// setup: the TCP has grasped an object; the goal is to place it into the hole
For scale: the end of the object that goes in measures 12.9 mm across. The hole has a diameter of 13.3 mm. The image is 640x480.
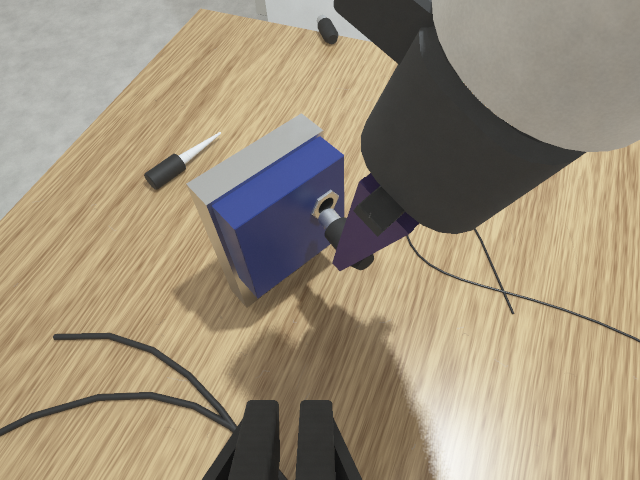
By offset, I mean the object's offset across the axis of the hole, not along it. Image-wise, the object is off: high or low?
Low
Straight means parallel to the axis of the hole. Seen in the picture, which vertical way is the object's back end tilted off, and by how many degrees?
Down, 7°
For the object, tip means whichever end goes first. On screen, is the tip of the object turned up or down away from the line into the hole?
up
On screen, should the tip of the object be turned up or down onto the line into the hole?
down
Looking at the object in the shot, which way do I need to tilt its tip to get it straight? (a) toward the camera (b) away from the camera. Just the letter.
a
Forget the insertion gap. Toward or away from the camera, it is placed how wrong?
Too much toward the camera
